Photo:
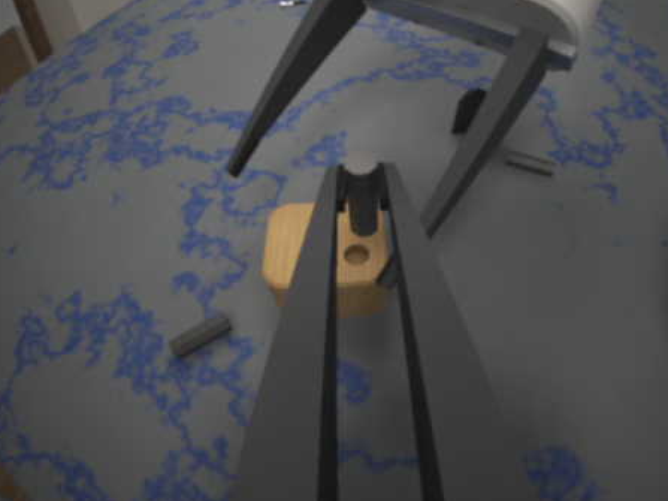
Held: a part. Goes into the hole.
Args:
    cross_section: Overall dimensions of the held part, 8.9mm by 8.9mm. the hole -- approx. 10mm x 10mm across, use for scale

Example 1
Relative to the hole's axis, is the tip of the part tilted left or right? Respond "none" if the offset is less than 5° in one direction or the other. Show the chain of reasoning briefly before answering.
Tip at (364, 225)
20 mm back along its center line: (361, 183)
If it were straight, that would be at (362, 183)
The difference has a component of 0.4 px left
At about 3.47 px/mm, that's 0.4 / 3.47 = 0.1 mm
Its upper end leans asin(0.1 / 20) = 0° that way
So: none
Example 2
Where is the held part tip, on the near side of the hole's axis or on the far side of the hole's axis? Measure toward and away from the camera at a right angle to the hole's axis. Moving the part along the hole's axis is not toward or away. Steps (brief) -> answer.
Tip at (364, 225), hole at (356, 254)
Gap along the axis ≈ 30.0 mm
Pushed straight in, it lands at (366, 272)
Its miss has a component of 18.5 px to the near side
Scale that way ≈ 2.17 px/mm
Offset = 18.5 / 2.17 = 8.5 mm
So: near side
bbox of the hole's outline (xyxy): [343, 244, 369, 265]
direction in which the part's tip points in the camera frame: [0.02, 0.72, 0.70]
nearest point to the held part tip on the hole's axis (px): (352, 206)
